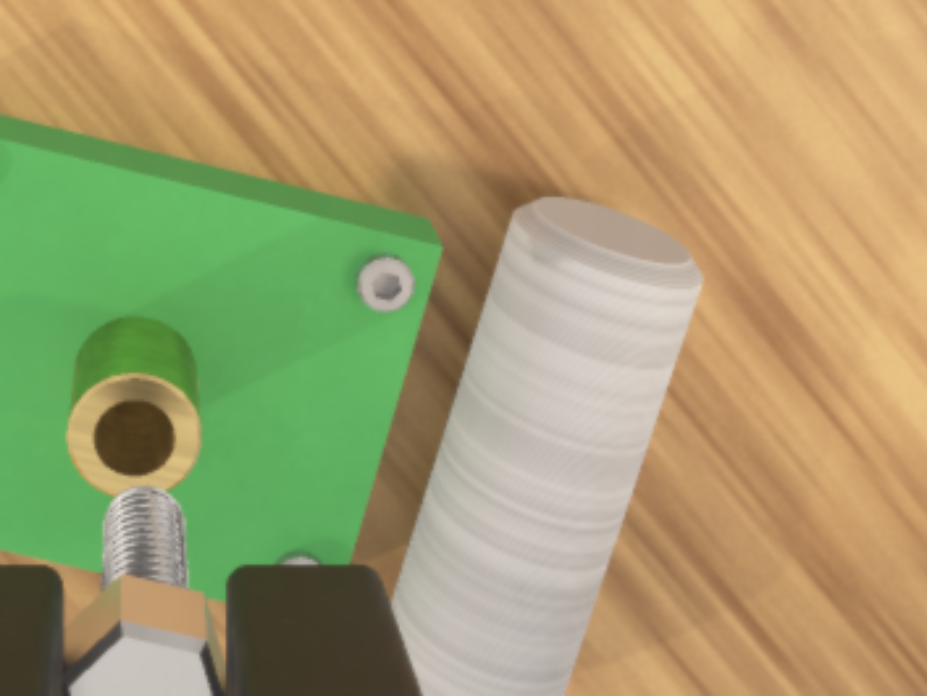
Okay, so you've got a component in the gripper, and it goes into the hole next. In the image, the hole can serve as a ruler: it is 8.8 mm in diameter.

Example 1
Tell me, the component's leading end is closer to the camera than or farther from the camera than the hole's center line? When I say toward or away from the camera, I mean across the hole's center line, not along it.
Farther
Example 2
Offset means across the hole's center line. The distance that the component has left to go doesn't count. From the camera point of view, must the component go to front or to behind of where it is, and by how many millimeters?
To front, 1.5 mm
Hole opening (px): (134, 438)
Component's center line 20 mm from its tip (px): (144, 648)
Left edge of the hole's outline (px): (93, 438)
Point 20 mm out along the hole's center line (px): (132, 543)
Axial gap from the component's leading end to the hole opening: 0.0135 m
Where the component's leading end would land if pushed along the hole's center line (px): (144, 451)
